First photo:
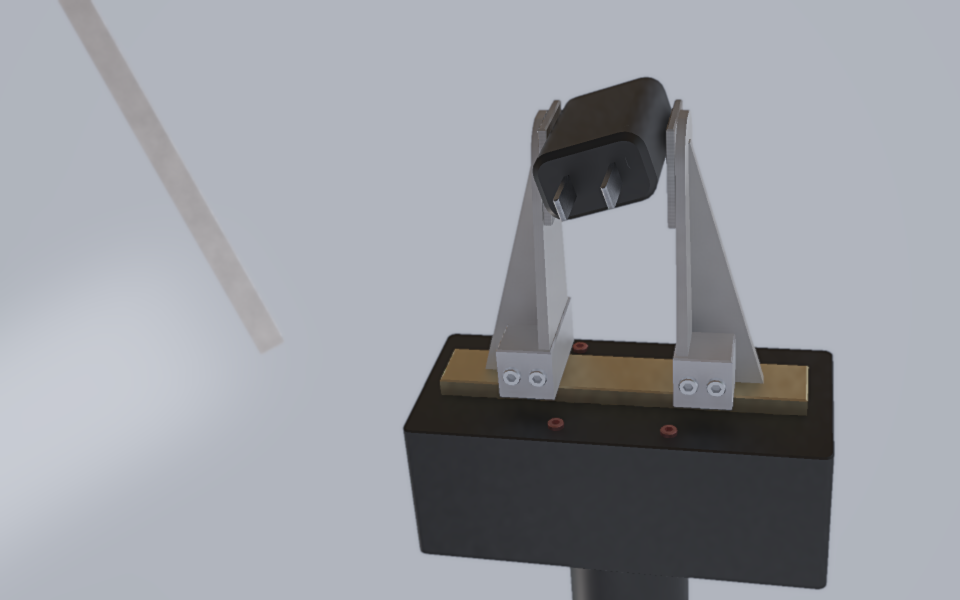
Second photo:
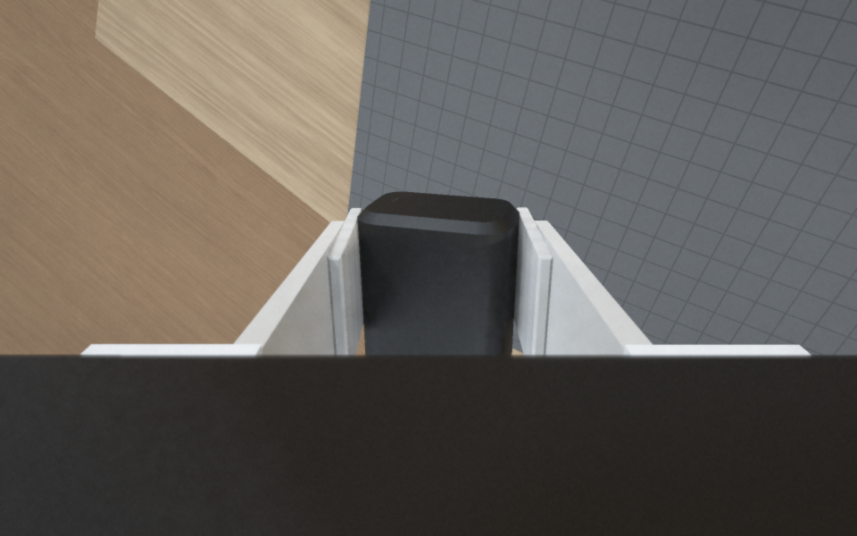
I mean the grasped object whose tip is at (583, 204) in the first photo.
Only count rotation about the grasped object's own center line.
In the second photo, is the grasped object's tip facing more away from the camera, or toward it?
Away

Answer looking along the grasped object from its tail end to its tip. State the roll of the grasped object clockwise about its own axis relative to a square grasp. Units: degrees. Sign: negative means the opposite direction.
17

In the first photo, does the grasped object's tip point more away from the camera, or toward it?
Toward

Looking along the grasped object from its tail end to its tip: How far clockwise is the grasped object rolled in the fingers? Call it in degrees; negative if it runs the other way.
17
